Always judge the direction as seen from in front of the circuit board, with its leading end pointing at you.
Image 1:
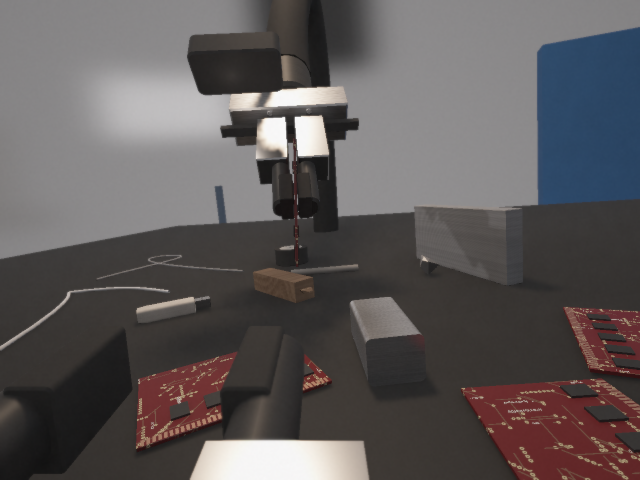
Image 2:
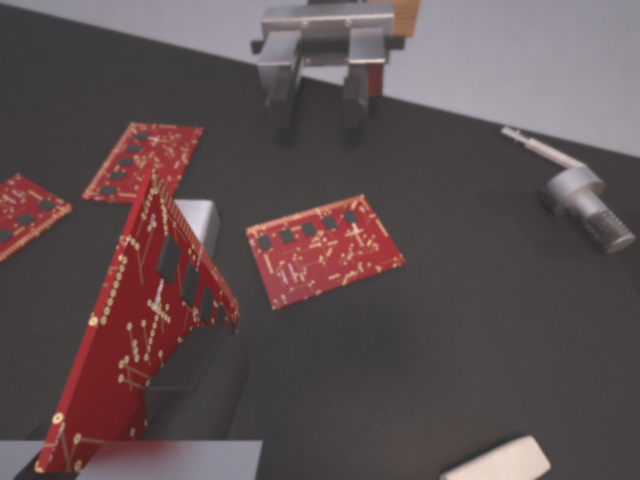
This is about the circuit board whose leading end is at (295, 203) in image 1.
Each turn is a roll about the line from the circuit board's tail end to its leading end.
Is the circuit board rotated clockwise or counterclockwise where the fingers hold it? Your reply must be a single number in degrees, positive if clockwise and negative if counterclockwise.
3

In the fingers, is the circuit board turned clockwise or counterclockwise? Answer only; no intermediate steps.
Clockwise
